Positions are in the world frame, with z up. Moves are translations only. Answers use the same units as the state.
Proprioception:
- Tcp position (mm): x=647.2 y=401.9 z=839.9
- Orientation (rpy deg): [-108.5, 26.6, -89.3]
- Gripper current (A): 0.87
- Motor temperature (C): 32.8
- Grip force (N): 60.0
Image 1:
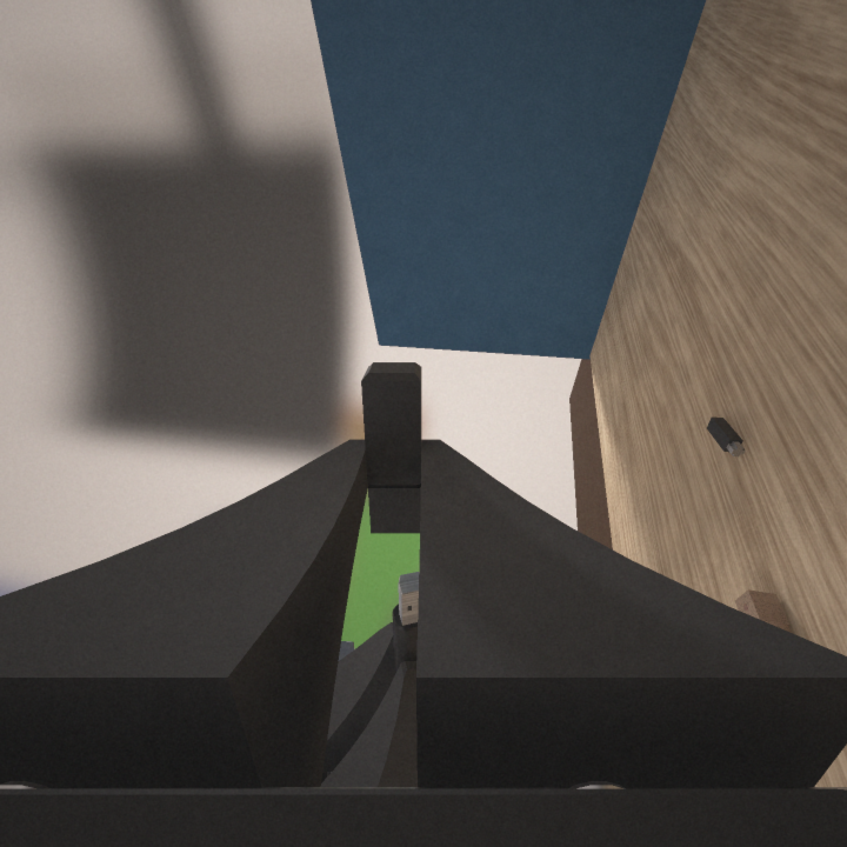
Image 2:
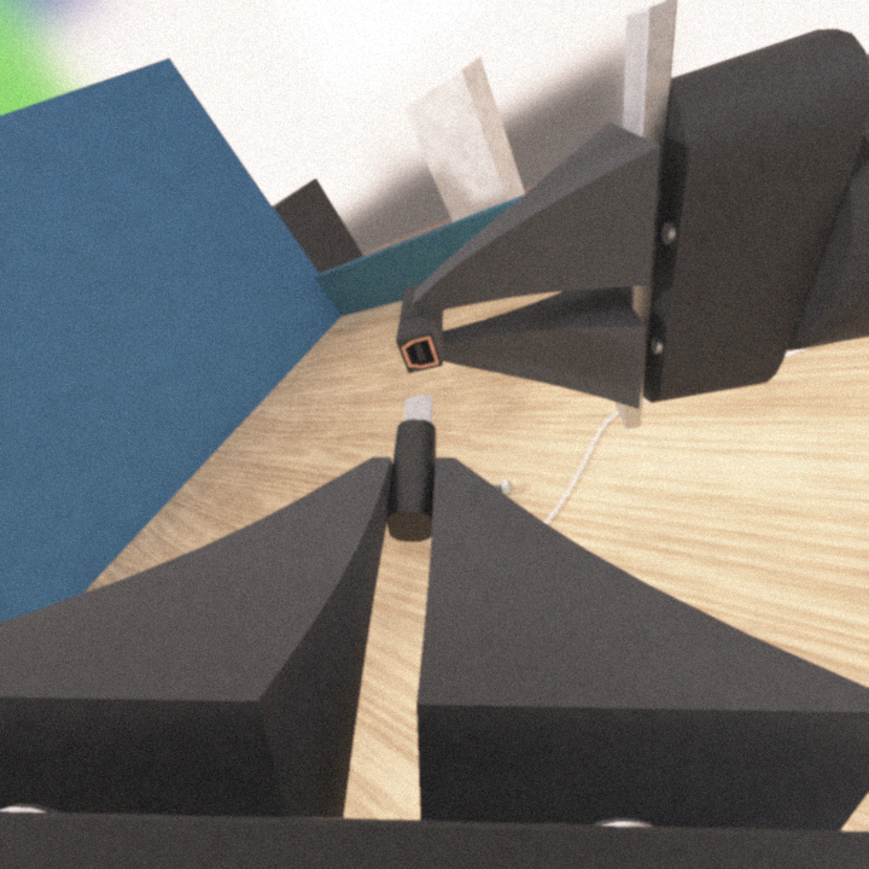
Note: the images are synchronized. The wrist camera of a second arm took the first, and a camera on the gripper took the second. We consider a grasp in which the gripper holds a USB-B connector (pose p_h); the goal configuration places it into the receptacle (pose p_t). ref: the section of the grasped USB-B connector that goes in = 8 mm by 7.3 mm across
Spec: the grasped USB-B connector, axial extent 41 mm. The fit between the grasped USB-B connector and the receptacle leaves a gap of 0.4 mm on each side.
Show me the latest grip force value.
60.0 N
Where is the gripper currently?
x=647.2 y=401.9 z=839.9
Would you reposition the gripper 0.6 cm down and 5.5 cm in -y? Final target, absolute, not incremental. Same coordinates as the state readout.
x=647.2 y=346.9 z=833.9
